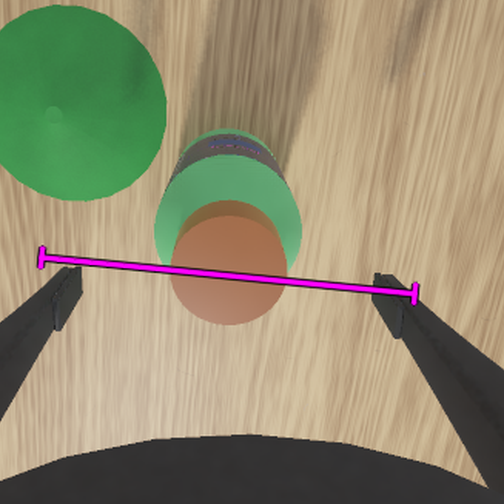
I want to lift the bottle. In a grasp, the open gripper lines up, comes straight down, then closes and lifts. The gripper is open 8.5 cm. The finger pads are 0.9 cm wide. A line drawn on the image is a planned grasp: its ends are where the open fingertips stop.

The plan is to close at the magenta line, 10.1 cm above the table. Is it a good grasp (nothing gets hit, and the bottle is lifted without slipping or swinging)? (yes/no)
no
